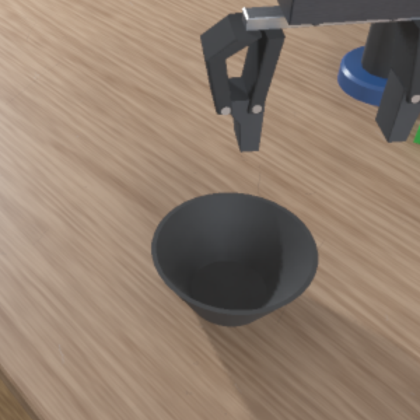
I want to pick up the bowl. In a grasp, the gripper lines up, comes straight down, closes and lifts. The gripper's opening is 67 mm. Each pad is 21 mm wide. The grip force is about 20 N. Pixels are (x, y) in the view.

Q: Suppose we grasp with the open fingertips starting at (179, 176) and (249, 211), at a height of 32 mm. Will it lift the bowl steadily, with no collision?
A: No.
